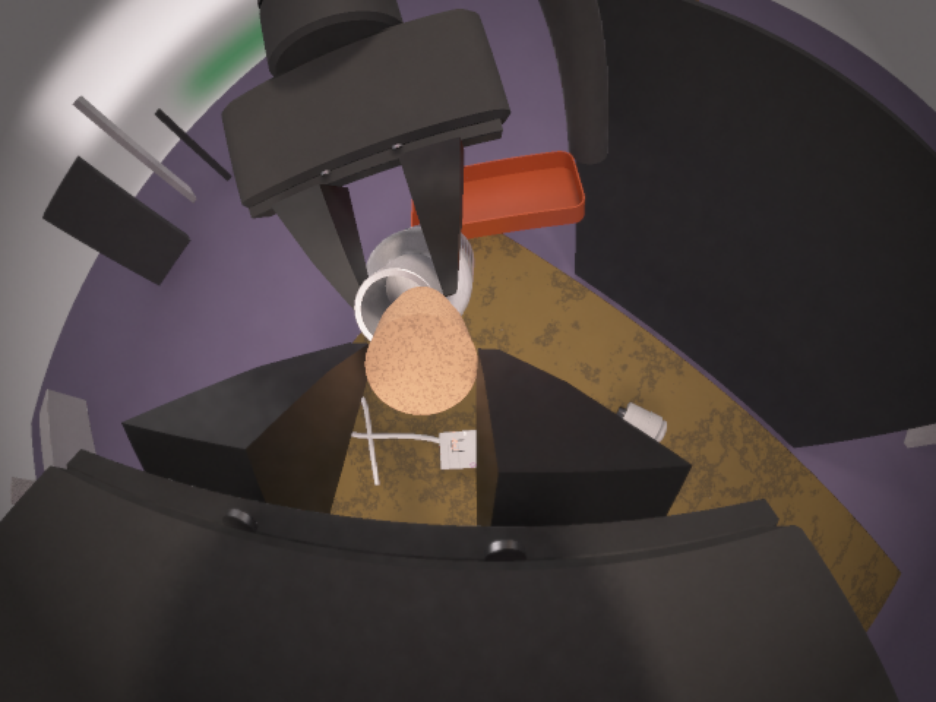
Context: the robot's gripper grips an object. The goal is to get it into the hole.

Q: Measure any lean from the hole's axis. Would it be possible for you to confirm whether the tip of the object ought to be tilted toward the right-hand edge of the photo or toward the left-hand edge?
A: It ought to be tilted toward the right-hand edge.
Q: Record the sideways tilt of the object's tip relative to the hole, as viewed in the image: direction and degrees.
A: Left, 8°
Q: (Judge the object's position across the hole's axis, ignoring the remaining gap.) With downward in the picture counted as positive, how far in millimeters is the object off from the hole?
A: -2 mm
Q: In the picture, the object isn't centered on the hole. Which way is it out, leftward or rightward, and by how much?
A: Rightward, 13 mm
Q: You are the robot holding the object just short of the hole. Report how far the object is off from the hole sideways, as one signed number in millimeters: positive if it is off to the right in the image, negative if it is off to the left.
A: +13 mm
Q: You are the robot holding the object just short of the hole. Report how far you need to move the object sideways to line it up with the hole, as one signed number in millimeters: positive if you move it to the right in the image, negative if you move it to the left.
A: -13 mm
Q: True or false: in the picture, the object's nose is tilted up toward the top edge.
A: True
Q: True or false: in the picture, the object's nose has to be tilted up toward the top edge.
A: False
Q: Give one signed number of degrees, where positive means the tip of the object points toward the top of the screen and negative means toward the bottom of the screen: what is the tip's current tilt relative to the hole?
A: 2
